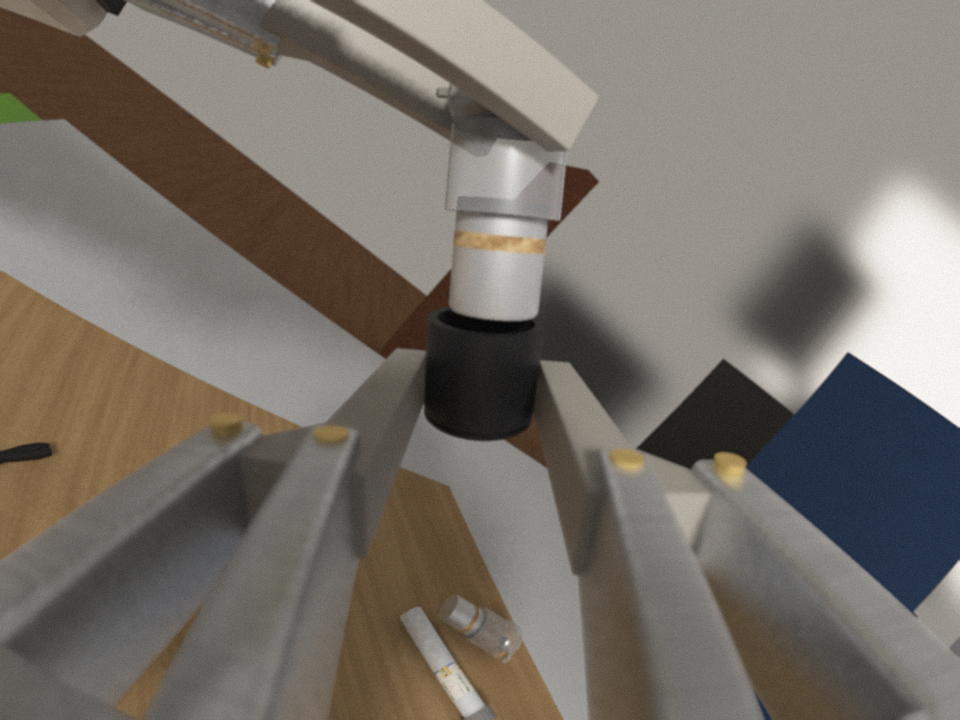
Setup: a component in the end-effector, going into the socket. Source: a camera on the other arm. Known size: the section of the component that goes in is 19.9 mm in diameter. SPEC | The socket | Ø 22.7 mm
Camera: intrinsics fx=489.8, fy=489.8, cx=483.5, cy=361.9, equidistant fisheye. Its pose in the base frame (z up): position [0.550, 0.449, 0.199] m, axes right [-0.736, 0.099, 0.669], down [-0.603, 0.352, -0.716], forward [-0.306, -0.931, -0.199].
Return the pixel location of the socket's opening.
(486, 319)

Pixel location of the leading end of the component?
(493, 311)

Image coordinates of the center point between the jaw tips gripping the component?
(527, 129)

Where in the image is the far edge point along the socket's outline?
(487, 308)

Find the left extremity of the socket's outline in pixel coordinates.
(437, 315)

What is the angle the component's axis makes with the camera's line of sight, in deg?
80

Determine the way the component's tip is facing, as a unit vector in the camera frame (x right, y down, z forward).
[-0.09, 0.96, 0.28]

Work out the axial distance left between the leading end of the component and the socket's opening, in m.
0.0029

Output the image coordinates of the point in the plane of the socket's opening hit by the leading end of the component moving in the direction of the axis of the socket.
(492, 323)

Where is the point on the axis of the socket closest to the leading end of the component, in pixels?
(487, 307)

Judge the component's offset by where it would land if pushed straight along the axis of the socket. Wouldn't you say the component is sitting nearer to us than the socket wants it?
Yes

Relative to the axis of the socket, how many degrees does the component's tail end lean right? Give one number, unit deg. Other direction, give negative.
0

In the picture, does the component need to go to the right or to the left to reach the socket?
It needs to go to the left.

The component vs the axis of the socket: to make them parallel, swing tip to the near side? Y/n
No

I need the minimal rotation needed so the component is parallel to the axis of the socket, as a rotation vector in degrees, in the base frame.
[-2, 1, 2]

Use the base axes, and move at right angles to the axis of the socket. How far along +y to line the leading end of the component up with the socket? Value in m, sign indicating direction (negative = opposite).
-0.0035

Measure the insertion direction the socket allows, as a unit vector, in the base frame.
[-0.61, 0.01, -0.79]

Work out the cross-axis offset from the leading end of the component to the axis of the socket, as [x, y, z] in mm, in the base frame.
[0.7, -3.5, -0.6]

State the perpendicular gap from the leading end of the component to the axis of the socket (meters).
0.0036

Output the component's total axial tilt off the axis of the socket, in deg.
3
